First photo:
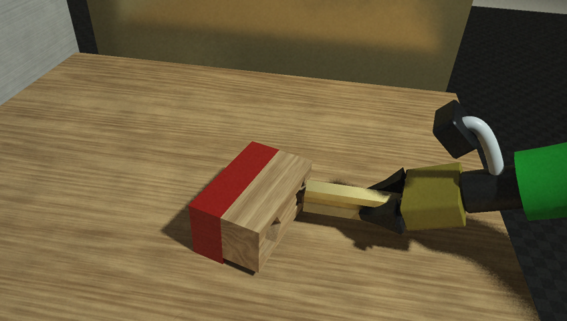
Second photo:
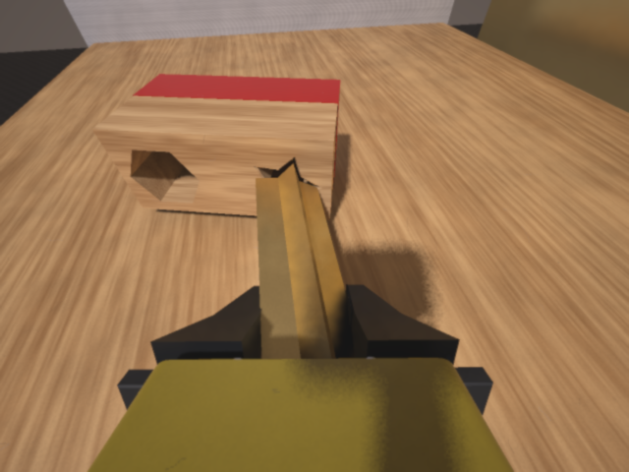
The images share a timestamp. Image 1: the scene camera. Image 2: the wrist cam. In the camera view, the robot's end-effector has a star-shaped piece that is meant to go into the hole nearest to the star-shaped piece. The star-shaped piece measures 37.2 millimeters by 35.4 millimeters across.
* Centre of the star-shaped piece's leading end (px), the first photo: x=305, y=195
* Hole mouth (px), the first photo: x=301, y=194
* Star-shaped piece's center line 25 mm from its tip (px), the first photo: x=326, y=198
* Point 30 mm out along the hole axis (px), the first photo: x=324, y=202
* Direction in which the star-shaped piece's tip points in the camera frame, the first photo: [-0.98, -0.14, 0.12]
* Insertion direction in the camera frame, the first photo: [-0.90, -0.29, 0.32]
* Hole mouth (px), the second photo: x=286, y=185
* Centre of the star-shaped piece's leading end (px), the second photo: x=285, y=191
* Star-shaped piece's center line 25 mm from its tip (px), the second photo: x=289, y=220
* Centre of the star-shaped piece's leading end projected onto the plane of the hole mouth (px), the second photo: x=286, y=185
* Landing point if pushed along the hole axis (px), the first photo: x=301, y=193
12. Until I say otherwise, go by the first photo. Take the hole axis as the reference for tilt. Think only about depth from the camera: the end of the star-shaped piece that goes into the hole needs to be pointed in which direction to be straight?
Away from the camera
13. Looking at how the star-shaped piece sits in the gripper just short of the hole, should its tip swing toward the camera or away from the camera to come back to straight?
Its tip should swing 11° away from the camera.
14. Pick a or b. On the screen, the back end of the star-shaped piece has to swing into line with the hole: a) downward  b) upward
a
